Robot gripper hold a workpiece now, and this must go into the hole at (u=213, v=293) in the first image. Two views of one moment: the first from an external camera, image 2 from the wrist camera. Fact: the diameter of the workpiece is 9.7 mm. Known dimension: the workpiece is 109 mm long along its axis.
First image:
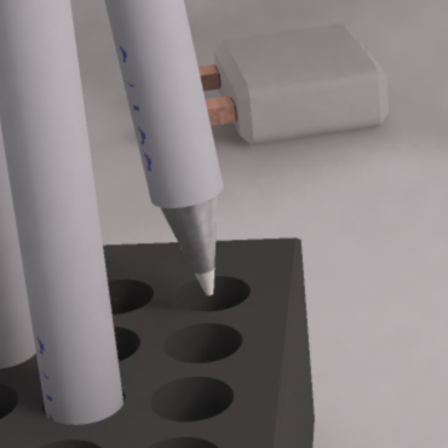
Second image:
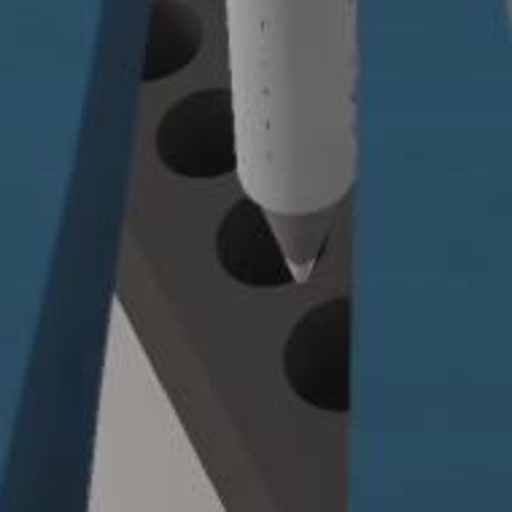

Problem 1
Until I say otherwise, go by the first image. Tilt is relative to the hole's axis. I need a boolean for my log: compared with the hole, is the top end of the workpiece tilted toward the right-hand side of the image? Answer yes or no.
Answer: no

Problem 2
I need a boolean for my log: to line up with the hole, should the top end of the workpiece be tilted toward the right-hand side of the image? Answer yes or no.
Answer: yes

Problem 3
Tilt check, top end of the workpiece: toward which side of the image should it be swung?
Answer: Right

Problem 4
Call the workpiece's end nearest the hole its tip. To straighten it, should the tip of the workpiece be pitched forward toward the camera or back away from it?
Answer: The tip should be pitched back away from the camera.

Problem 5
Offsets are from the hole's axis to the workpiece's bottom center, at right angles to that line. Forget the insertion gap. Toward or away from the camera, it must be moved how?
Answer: Away from the camera

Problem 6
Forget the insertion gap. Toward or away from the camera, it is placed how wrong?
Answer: Too much toward the camera
